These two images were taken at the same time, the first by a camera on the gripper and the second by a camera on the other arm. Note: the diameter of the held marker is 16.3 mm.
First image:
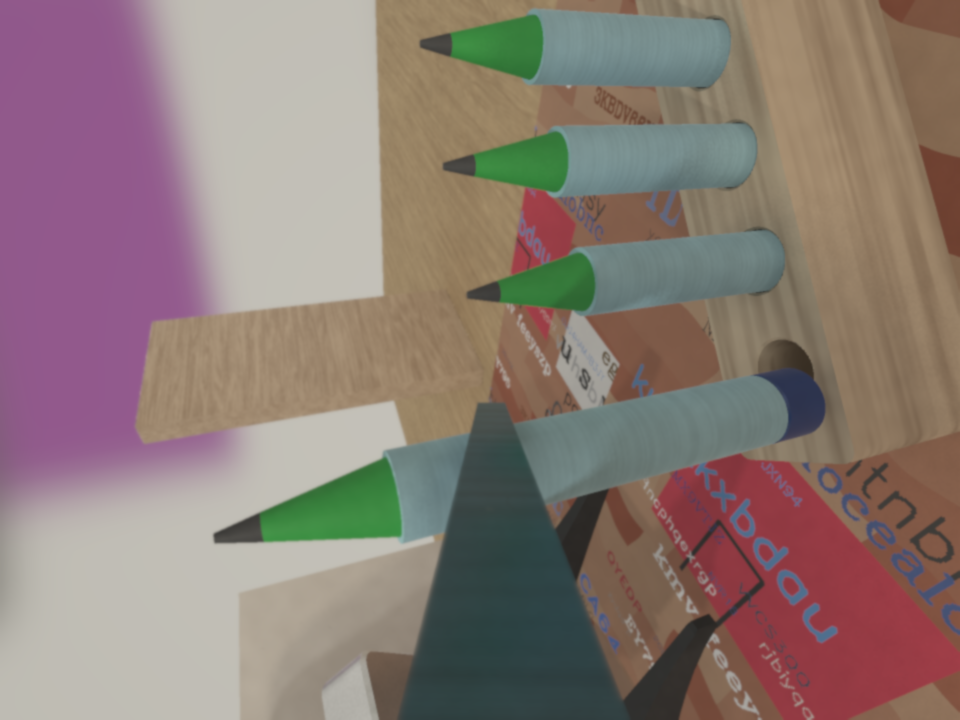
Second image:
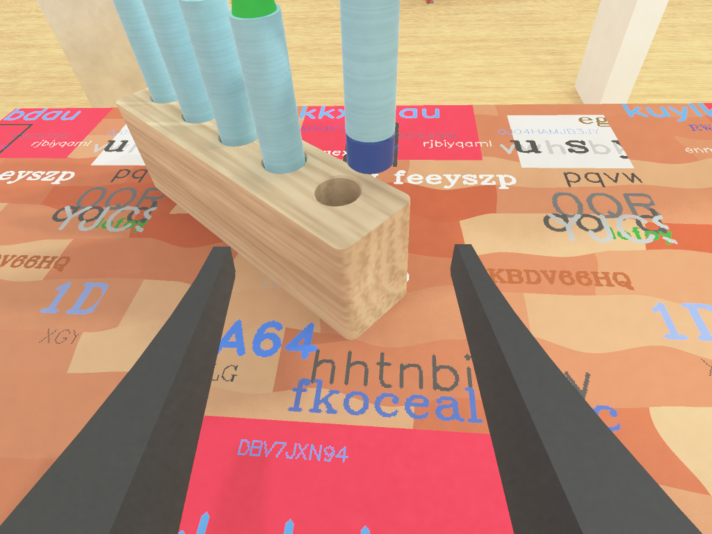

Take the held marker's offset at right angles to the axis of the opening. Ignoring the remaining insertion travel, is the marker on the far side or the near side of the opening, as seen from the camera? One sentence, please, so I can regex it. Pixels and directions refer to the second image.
It is on the far side.
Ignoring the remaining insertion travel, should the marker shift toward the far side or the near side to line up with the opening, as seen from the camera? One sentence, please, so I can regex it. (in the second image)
It should shift toward the near side.
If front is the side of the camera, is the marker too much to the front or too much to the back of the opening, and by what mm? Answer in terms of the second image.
Too much to the back, 2.0 mm.
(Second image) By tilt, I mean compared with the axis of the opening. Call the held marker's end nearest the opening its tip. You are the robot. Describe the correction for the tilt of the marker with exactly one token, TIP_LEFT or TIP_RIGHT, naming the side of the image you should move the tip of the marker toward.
TIP_RIGHT
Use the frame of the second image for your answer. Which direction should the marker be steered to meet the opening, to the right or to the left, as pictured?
It should be steered to the left.
